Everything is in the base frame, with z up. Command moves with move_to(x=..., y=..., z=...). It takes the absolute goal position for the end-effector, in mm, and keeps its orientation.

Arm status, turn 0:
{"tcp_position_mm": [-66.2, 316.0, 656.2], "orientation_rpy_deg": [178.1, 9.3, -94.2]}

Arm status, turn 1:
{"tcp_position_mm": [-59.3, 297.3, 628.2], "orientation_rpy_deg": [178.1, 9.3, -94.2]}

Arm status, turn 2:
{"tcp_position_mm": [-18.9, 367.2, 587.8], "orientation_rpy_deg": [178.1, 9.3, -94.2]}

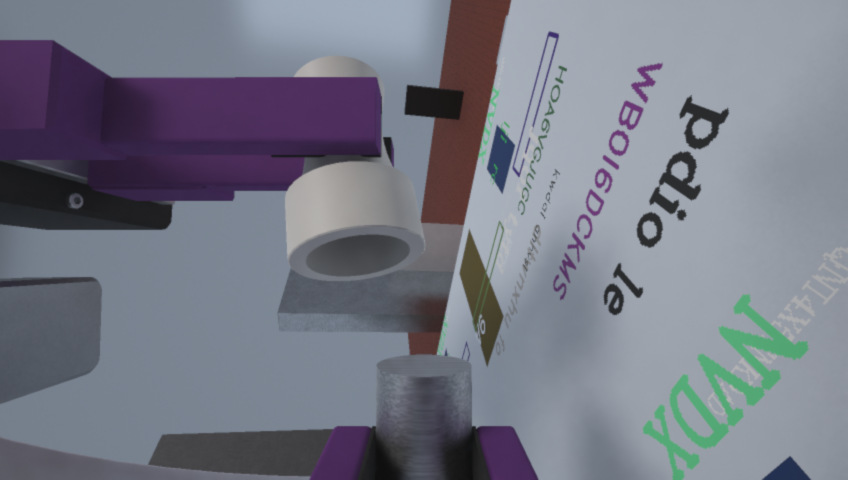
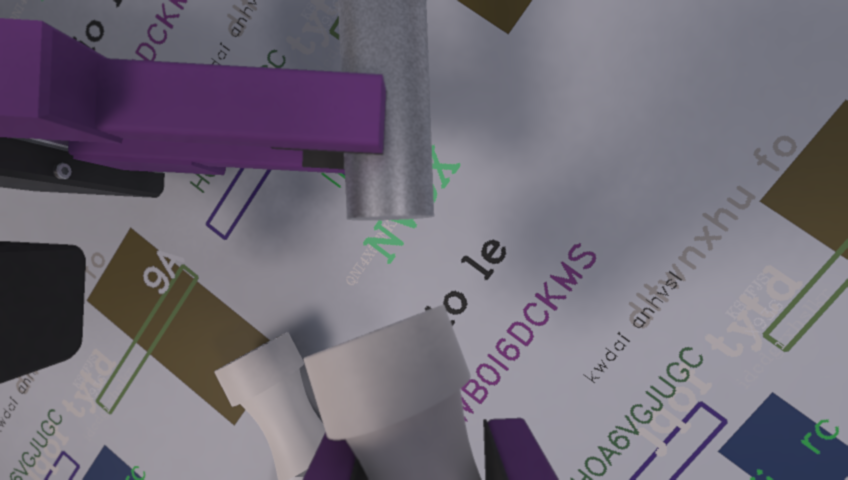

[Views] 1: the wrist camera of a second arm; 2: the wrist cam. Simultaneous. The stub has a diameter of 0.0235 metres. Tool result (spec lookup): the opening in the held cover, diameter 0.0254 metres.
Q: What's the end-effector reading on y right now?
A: 367.2
